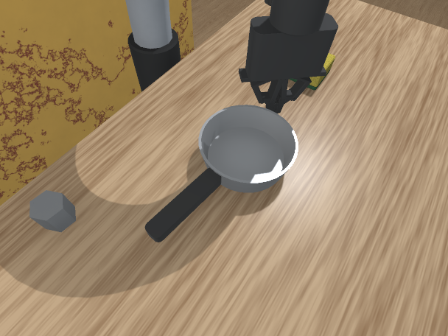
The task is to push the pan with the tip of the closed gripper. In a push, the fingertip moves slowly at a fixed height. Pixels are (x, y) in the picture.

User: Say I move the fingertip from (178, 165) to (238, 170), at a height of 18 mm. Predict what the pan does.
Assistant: It slides, and turns counterclockwise by about 25° (seen from above).
